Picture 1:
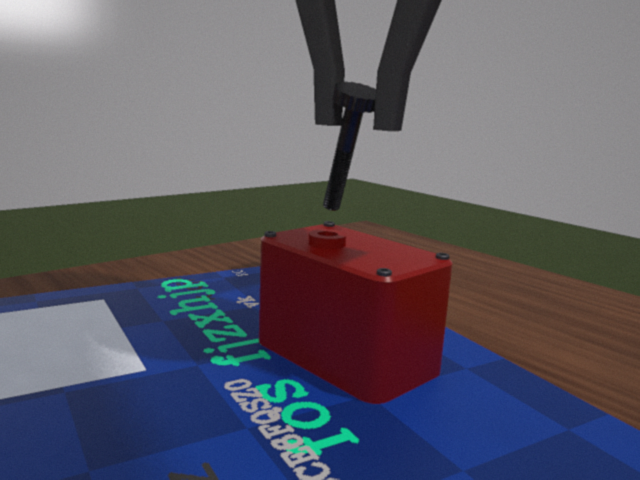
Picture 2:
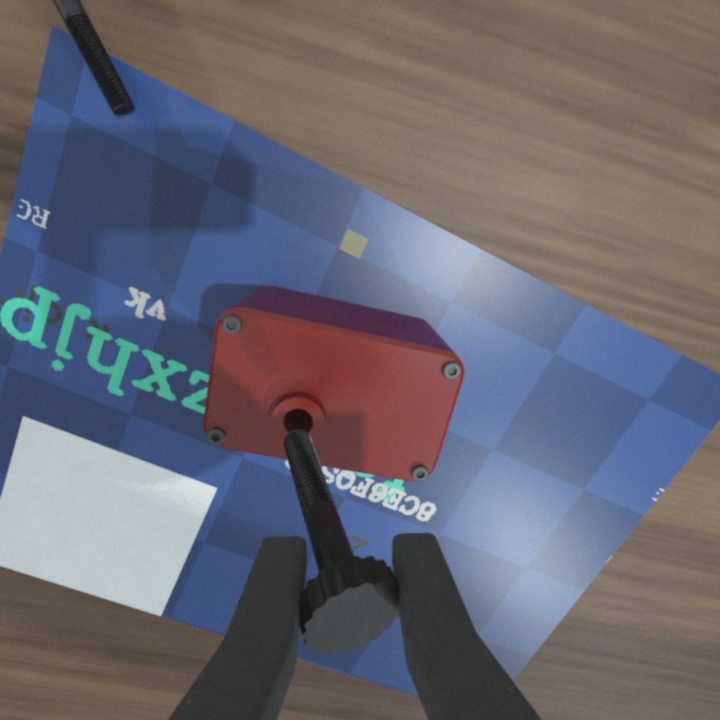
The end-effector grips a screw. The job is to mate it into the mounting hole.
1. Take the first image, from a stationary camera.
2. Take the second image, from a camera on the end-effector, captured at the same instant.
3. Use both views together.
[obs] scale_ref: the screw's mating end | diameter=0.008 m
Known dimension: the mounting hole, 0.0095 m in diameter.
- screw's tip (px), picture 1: (331, 206)
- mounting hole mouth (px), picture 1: (327, 233)
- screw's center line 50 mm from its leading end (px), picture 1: (357, 98)
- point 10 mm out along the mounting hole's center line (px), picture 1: (328, 211)
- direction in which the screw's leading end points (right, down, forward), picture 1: [-0.19, 0.82, 0.53]
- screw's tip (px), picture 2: (296, 440)
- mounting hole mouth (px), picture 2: (298, 422)
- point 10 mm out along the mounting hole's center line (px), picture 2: (294, 437)
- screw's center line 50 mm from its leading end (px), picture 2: (349, 601)
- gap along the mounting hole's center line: 12.5 mm
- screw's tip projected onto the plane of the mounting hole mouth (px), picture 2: (300, 421)
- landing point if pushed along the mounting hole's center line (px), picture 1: (329, 233)
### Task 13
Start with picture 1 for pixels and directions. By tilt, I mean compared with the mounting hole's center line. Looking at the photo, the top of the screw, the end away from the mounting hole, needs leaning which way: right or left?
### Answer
left
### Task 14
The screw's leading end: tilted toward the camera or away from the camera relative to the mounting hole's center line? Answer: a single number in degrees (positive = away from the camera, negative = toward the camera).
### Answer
18
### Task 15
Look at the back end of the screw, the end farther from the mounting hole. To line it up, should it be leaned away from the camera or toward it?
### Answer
Away
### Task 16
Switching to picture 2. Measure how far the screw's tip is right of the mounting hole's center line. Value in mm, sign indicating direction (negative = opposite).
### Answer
0.7
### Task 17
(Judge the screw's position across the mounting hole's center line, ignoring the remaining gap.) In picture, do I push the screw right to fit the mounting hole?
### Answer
No
